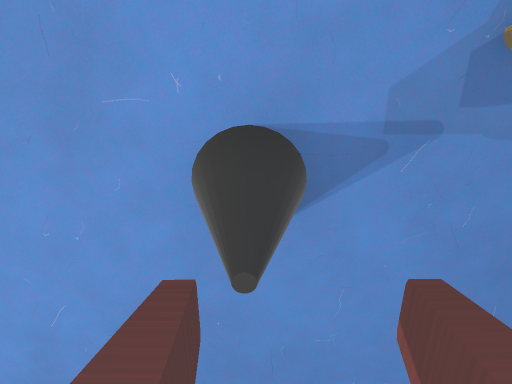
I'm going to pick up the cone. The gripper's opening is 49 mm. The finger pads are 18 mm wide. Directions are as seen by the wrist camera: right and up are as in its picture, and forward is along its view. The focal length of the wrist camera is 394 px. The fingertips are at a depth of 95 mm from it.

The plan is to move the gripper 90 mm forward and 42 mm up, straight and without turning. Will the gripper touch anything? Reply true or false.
true

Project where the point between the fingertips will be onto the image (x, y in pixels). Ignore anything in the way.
(279, 163)

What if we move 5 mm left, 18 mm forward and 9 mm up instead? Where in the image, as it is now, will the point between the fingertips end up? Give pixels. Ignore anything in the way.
(274, 257)

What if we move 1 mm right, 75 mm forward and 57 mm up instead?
(283, 125)

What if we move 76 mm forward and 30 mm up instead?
(279, 187)
